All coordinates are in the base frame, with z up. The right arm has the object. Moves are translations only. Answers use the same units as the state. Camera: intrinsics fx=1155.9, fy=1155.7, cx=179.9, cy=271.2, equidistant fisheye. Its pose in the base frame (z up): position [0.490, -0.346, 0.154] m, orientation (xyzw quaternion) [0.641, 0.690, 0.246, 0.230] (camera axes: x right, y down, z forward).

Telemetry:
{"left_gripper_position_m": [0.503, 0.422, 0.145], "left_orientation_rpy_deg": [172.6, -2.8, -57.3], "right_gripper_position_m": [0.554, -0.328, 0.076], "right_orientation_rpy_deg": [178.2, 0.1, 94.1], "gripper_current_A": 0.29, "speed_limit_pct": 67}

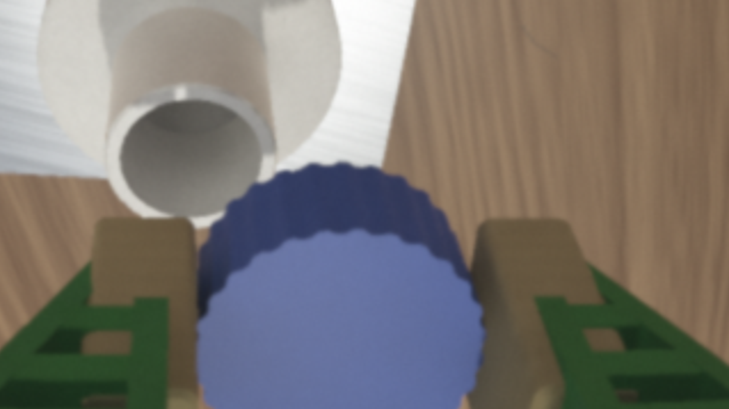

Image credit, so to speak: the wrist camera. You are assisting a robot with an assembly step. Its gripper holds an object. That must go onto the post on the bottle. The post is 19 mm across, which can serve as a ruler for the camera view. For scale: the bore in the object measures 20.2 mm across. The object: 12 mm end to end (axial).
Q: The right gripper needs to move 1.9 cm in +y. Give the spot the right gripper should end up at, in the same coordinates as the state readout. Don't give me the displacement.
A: [0.554, -0.309, 0.076]
